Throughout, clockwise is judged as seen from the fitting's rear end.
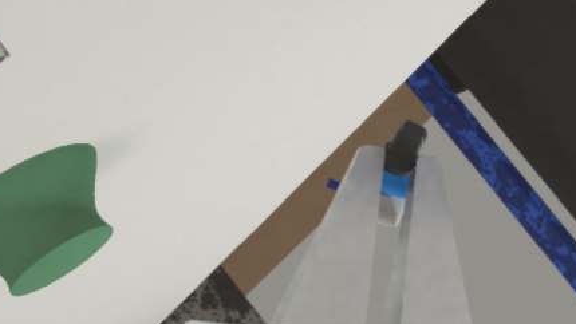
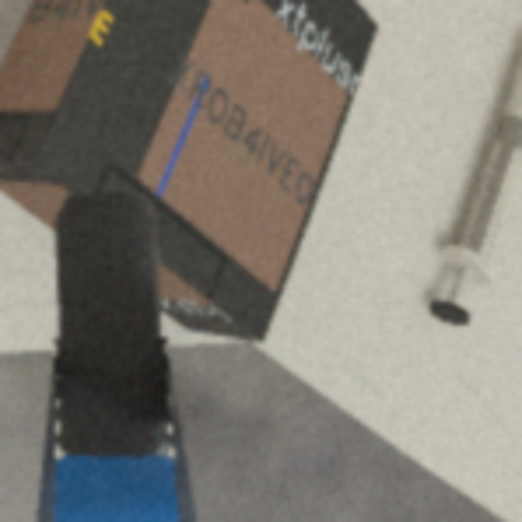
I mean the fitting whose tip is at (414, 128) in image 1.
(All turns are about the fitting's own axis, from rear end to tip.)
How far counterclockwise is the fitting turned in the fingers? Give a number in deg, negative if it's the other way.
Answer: 17
